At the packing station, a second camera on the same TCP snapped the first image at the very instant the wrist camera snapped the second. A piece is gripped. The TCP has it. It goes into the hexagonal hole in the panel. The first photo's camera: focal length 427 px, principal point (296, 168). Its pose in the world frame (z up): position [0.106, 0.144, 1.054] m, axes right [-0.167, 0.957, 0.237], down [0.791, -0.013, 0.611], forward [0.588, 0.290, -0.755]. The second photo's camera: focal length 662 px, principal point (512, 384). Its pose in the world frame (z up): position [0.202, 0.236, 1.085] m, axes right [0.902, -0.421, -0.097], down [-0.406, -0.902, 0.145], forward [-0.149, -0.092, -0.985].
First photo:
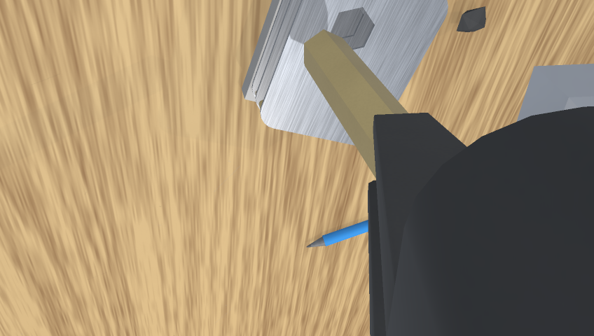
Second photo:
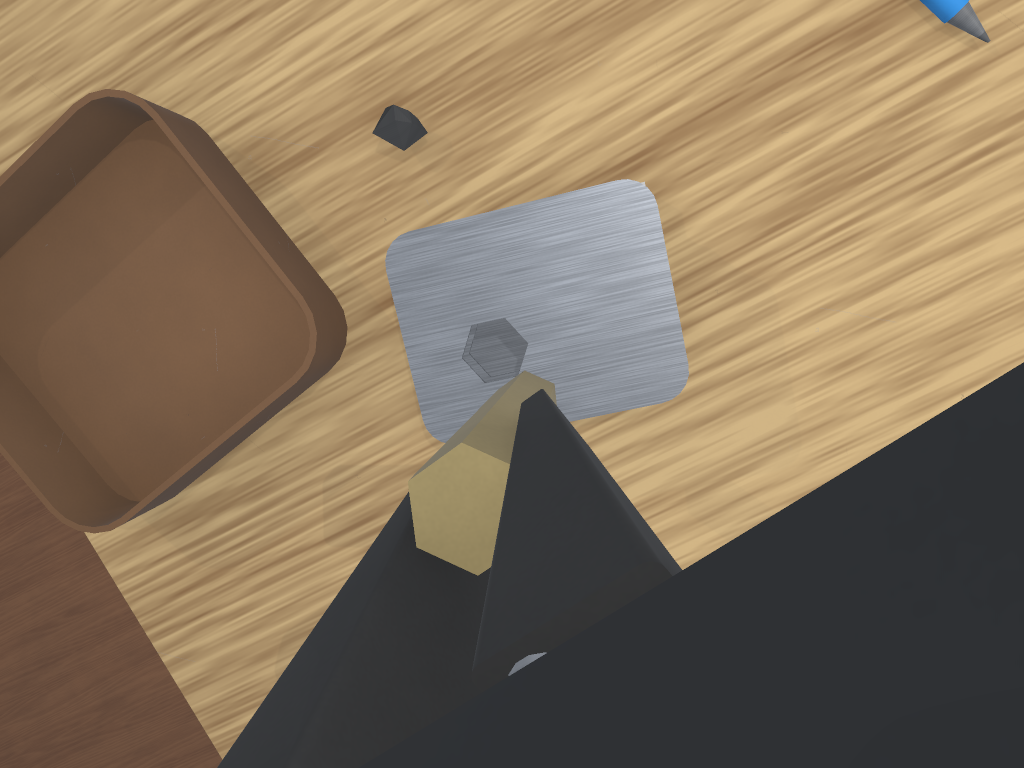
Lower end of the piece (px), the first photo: (323, 51)
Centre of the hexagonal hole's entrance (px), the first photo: (351, 30)
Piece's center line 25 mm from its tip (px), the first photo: (342, 77)
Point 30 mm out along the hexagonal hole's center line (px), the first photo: (375, 56)
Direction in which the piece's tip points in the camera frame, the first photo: [-0.26, -0.62, 0.74]
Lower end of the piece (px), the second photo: (528, 402)
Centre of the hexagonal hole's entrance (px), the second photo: (494, 350)
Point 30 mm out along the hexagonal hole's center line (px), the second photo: (482, 360)
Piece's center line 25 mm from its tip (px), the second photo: (520, 416)
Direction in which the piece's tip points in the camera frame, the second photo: [0.10, -0.12, 0.99]
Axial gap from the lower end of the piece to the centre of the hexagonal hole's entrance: 16 mm
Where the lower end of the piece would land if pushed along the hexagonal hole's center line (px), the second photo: (531, 394)
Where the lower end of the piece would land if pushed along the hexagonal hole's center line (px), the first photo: (313, 37)
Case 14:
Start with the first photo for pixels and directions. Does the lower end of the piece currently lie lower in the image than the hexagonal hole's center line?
Yes
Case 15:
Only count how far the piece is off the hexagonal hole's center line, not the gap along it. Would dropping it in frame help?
No
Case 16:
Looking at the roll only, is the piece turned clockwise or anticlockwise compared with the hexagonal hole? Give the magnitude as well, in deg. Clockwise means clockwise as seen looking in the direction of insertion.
24° anticlockwise
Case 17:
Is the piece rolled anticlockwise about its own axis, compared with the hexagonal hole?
Yes
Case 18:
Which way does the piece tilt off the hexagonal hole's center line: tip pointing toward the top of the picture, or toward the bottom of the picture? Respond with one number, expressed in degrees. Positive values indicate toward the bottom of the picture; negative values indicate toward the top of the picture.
-1
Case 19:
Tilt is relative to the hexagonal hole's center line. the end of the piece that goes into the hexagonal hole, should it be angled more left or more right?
right
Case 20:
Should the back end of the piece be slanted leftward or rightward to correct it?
It should be slanted leftward.
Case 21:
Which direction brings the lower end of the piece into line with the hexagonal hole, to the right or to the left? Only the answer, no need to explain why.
Right
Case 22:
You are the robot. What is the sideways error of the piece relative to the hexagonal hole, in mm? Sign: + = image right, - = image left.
-19 mm
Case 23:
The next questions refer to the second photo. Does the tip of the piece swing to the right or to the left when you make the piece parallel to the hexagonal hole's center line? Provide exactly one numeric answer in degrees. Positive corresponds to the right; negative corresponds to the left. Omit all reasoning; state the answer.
0
